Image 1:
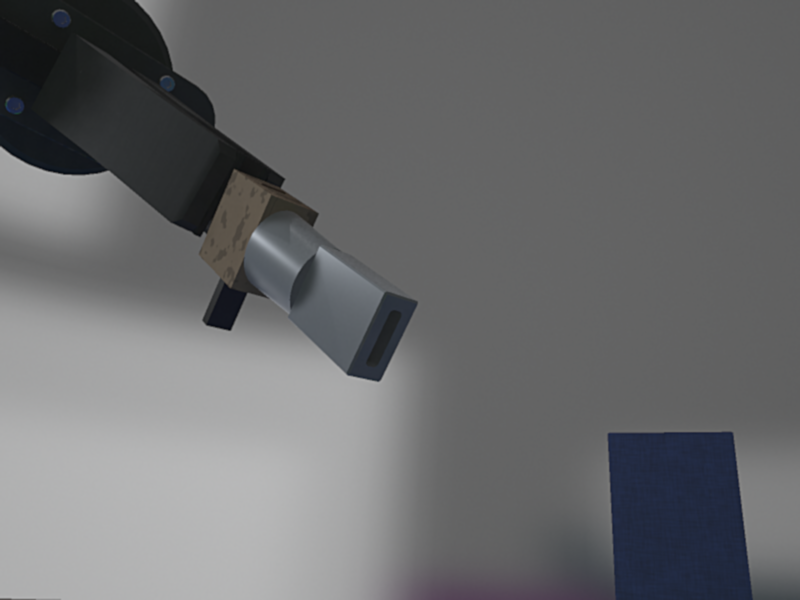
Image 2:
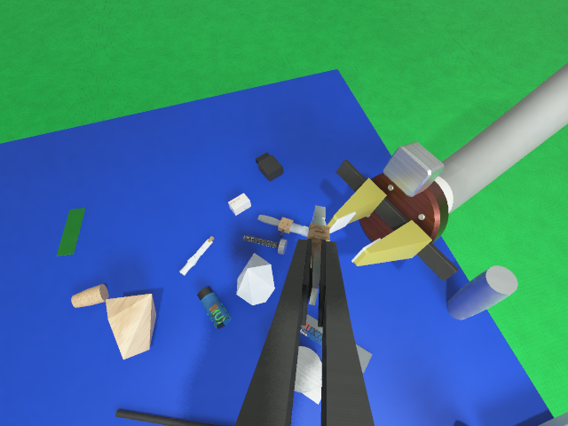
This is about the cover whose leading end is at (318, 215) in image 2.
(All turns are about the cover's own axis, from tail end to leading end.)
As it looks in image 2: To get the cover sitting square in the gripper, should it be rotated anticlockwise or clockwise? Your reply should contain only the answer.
anticlockwise
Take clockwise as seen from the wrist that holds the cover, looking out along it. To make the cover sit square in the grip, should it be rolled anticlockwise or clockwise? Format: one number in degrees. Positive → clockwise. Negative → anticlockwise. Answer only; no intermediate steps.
-7
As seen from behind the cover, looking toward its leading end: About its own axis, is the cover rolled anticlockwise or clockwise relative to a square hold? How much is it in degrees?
7° clockwise
